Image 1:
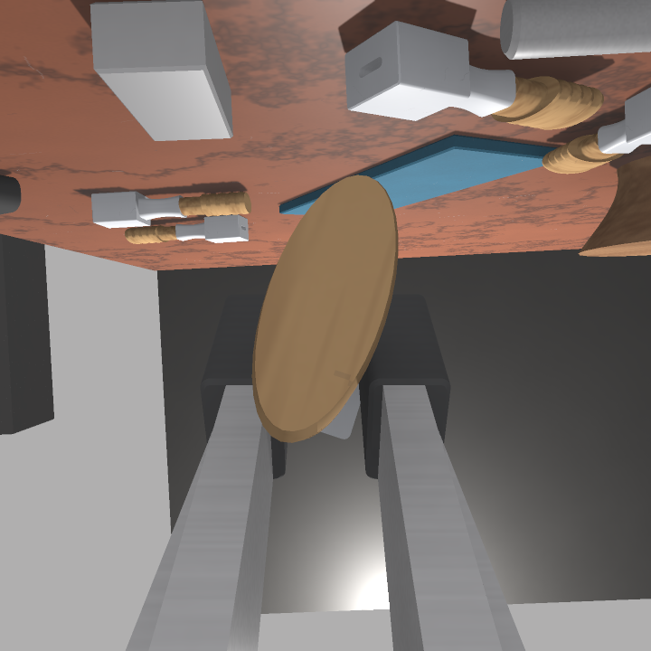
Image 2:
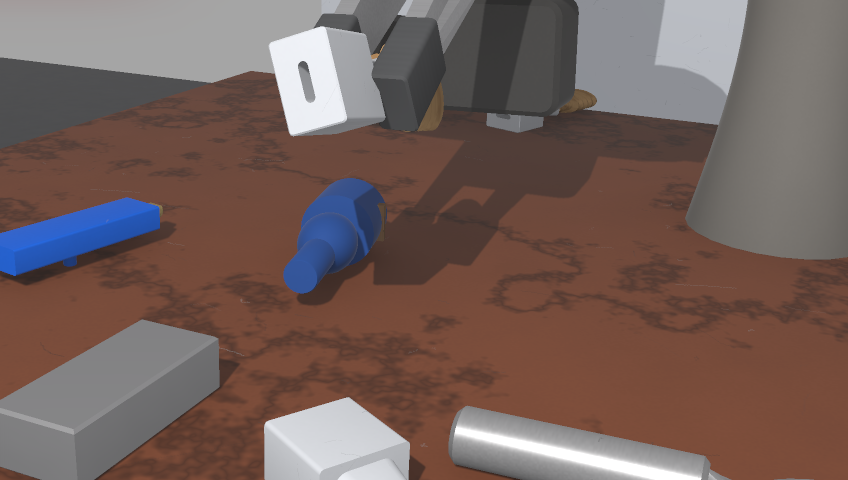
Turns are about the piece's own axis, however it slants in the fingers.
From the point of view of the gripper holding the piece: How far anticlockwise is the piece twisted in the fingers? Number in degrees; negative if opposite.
-18

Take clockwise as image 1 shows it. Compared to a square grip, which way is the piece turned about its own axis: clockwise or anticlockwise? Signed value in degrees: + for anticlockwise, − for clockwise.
-18
